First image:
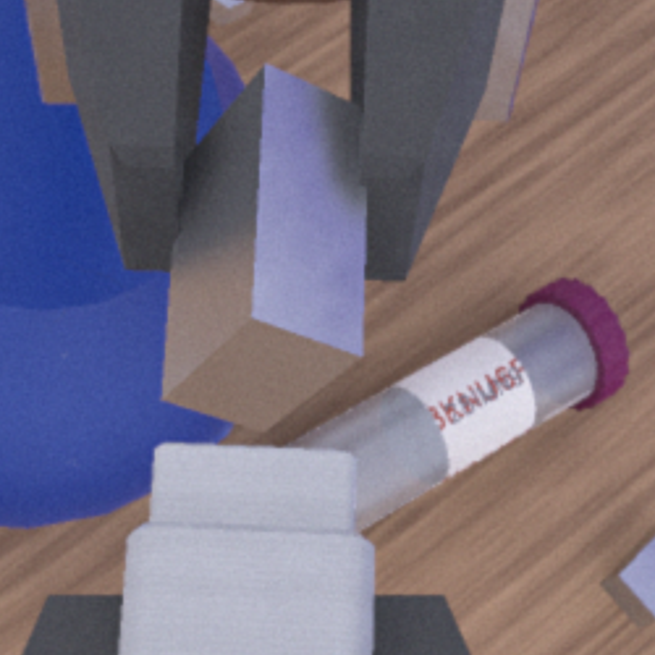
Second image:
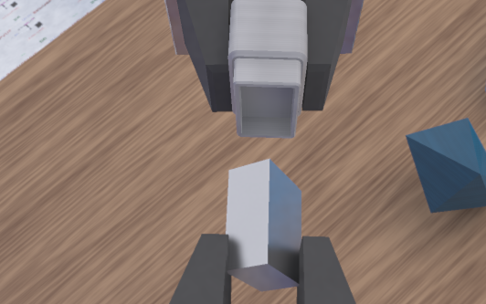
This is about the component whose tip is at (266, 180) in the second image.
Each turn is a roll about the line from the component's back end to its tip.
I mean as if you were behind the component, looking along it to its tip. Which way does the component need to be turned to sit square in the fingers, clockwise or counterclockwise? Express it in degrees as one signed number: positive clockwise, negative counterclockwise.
30
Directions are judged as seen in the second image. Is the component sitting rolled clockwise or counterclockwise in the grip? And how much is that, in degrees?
Counterclockwise, 30 degrees
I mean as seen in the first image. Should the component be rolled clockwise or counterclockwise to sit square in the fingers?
Counterclockwise
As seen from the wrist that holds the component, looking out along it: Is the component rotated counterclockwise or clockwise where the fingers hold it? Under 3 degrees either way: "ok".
Counterclockwise
